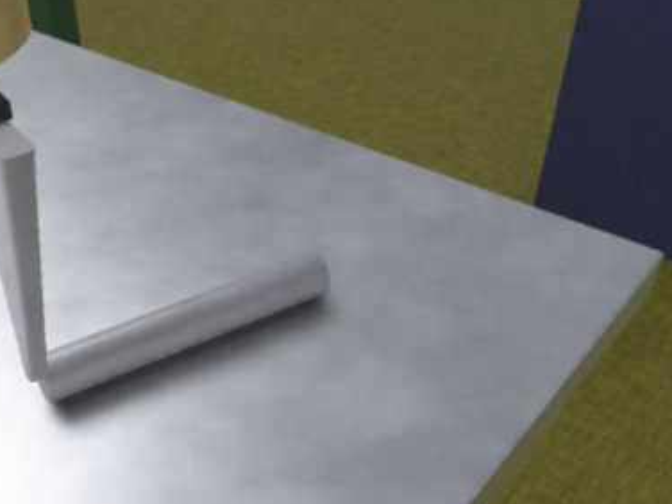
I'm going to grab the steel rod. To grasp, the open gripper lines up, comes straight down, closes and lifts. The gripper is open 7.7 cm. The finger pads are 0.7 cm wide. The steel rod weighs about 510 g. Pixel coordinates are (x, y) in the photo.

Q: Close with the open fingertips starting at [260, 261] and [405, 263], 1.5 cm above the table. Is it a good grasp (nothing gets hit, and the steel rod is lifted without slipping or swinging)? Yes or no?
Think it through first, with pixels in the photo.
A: Way in: clear.
The fingers overlap it by 0.8 cm from their tips.
They only catch its edge, so the first finger pushes it aside.
Answer: No
